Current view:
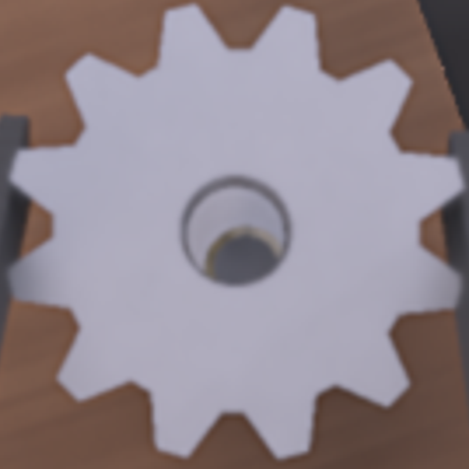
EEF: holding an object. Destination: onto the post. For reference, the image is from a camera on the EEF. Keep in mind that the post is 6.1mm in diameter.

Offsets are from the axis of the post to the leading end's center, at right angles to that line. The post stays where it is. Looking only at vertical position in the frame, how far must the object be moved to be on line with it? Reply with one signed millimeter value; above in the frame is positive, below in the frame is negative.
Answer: -2.3 mm
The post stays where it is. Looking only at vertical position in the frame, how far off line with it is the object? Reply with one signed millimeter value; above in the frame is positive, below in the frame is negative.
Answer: +2.3 mm
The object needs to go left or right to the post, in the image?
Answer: Right
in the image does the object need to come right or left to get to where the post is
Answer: right
